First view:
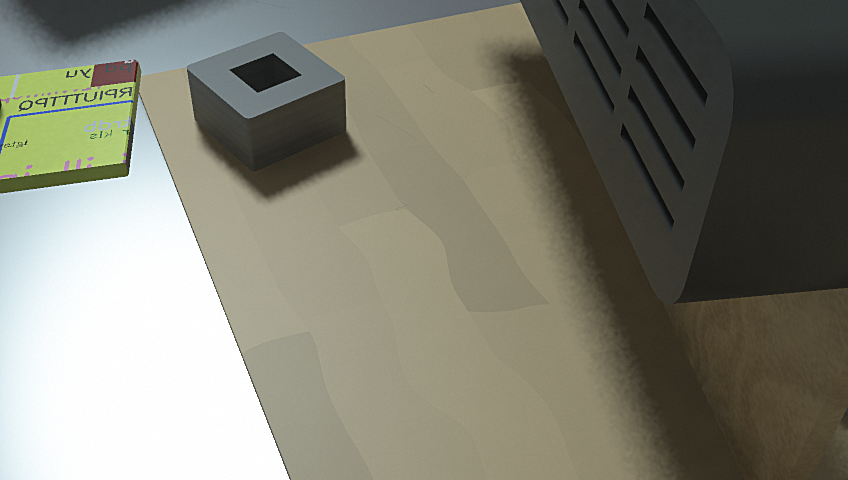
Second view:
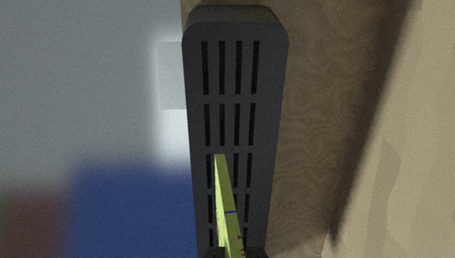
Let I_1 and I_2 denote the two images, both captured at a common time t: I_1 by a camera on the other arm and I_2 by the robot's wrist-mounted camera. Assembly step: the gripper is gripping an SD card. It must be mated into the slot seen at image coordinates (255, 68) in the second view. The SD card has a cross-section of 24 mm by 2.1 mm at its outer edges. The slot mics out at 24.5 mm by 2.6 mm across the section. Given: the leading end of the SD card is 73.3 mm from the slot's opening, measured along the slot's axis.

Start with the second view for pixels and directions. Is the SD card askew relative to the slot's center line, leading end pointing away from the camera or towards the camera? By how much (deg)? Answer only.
towards, 1.1 degrees

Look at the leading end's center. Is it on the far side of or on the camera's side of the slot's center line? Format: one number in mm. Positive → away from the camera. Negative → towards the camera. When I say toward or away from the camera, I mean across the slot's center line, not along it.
-3.2

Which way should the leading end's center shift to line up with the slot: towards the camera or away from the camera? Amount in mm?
away, 3.2 mm

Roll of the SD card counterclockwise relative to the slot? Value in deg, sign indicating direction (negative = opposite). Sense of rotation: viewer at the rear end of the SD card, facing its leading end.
0.4

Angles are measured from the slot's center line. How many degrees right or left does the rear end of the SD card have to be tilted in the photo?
4.8° left.

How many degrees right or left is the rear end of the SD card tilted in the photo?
4.8° right.
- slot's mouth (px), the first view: (645, 175)
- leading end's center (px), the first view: (133, 113)
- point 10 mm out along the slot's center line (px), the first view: (582, 179)
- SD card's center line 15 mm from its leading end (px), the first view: (17, 129)
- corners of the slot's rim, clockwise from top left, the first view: (622, 122), (674, 220), (670, 234), (620, 135)
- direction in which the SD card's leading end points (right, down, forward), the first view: [0.99, -0.14, 0.07]
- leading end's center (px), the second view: (220, 193)
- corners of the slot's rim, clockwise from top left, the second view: (253, 40), (259, 40), (256, 94), (250, 94)
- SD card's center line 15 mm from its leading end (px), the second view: (228, 249)
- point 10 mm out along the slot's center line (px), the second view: (258, 78)
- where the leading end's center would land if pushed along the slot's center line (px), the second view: (215, 68)
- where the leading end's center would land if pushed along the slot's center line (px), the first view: (667, 81)
